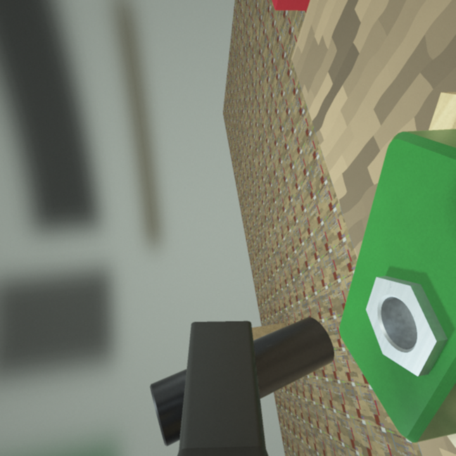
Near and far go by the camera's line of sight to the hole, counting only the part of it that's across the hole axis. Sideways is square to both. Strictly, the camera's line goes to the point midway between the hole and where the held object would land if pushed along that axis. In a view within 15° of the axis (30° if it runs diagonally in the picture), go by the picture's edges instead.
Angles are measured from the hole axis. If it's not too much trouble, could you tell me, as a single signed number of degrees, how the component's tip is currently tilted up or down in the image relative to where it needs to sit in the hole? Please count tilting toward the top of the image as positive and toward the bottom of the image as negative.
+12.8°

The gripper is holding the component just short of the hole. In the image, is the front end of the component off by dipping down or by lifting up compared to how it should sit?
up

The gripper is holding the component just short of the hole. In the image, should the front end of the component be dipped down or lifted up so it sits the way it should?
down

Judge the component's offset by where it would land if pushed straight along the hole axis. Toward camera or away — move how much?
1.5 mm away from the camera.

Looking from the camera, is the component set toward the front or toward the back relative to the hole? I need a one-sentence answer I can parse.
It is set toward the front.

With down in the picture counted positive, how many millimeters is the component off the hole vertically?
1.2 mm

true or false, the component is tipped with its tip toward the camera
false
